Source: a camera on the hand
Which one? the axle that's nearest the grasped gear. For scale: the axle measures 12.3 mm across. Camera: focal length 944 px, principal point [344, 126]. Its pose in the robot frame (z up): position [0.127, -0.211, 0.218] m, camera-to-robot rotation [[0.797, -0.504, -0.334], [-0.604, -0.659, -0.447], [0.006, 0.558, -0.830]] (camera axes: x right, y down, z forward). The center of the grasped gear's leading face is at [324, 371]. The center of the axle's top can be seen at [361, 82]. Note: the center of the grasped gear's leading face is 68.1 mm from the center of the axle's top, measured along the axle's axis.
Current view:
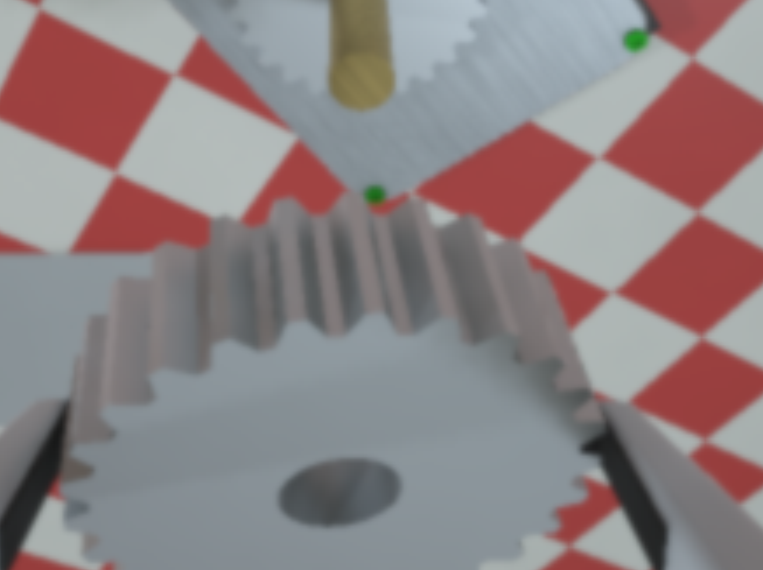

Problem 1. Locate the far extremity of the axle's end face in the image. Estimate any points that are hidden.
[361, 111]
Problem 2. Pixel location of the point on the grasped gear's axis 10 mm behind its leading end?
[334, 443]
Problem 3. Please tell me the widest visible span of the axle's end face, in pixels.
68
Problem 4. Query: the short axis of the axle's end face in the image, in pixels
58
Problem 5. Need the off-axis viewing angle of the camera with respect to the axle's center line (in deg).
31
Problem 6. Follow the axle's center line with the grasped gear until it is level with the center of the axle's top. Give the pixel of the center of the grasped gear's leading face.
[329, 82]
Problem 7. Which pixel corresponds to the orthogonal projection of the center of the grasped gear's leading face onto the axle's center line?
[373, 372]
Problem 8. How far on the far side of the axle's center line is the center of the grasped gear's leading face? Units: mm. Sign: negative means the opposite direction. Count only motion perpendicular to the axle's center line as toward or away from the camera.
0
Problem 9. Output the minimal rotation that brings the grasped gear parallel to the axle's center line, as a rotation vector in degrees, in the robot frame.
[-8, -3, 0]
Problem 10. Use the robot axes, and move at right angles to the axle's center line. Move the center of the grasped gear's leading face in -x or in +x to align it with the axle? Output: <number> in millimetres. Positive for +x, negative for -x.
5
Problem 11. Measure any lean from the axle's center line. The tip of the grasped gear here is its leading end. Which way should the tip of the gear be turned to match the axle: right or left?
Right
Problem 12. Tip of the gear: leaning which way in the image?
Left
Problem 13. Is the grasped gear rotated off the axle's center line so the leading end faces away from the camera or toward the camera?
Toward
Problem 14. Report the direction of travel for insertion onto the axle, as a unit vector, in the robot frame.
[0.00, 0.00, -1.00]
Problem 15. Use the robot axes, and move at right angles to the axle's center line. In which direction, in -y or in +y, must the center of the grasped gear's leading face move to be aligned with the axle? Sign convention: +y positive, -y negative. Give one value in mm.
-4
